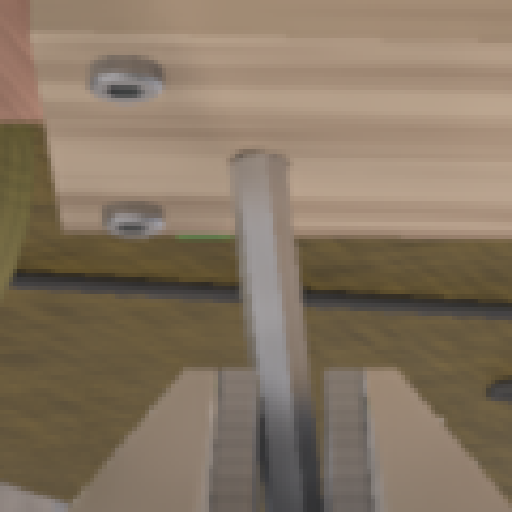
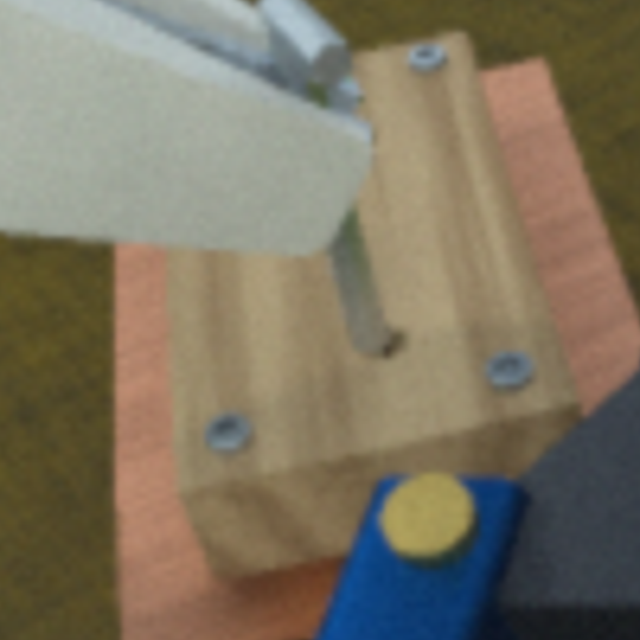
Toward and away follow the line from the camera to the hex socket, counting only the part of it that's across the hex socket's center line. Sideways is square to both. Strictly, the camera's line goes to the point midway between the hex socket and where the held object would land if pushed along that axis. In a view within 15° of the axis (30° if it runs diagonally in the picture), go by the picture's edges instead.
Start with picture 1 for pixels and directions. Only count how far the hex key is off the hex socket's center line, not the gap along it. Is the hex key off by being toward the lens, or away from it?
Toward the lens, 1.4 mm.
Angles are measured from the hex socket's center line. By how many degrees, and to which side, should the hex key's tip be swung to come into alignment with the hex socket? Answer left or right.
6 degrees, right
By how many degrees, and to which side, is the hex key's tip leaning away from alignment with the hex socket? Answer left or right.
6 degrees, left
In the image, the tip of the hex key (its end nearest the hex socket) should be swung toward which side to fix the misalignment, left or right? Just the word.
right
